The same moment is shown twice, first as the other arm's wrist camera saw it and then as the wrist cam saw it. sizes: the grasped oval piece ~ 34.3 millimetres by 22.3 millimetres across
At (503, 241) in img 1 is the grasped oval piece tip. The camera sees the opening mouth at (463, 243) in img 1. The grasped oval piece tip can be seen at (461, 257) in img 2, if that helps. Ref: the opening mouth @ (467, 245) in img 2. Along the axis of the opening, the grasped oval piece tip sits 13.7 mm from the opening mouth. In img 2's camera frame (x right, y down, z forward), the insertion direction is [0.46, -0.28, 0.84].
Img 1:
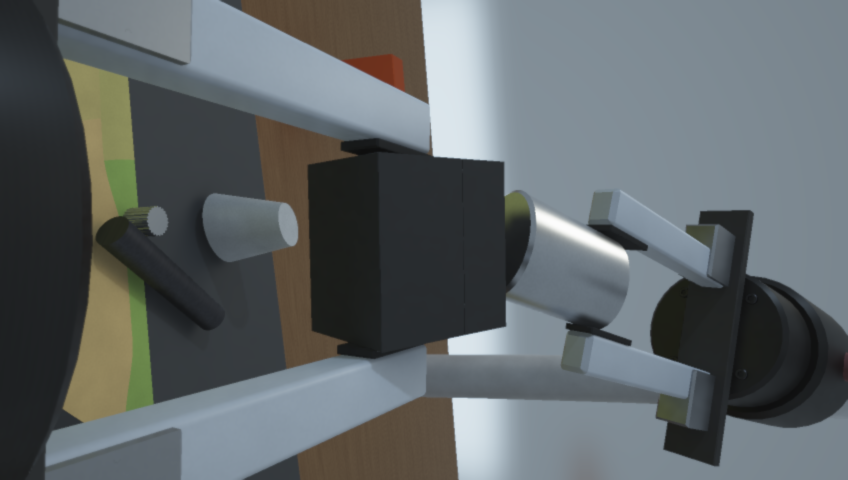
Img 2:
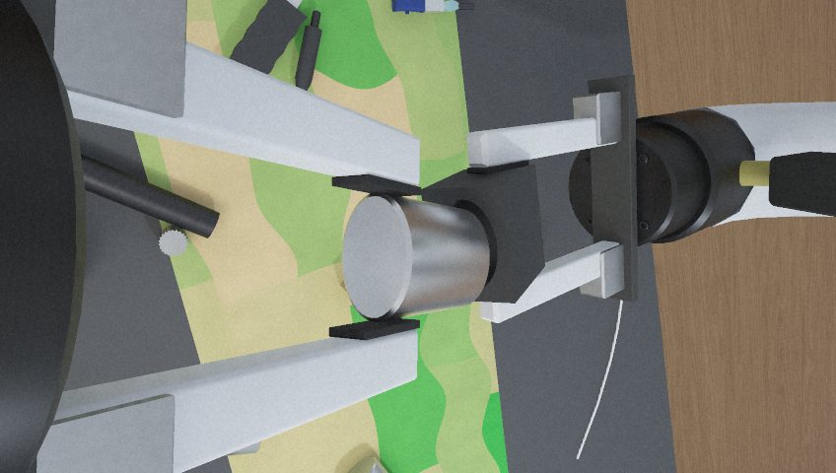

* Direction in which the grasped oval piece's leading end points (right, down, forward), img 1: [-0.74, -0.29, -0.61]
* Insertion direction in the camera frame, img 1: [-0.77, 0.04, -0.64]
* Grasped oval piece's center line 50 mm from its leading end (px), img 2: (385, 256)
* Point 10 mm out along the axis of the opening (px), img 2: (456, 254)
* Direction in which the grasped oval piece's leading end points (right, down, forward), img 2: [0.48, 0.04, 0.88]
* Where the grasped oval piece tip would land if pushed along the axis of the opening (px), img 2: (475, 246)
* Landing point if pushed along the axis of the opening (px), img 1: (471, 243)
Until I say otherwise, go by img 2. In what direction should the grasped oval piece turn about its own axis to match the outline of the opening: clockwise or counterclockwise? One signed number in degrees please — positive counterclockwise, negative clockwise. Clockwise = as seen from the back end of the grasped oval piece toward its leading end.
0.0
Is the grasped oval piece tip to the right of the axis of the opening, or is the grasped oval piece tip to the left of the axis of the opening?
Right
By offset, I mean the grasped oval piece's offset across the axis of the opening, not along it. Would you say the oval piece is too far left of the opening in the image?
No
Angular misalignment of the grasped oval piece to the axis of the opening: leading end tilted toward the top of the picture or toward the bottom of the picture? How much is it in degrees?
Down, 18.8 degrees
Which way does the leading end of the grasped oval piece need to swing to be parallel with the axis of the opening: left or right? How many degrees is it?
Left, 2.5 degrees
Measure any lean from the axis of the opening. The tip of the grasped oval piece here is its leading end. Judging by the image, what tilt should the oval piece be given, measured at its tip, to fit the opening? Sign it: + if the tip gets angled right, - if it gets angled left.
-2.5°
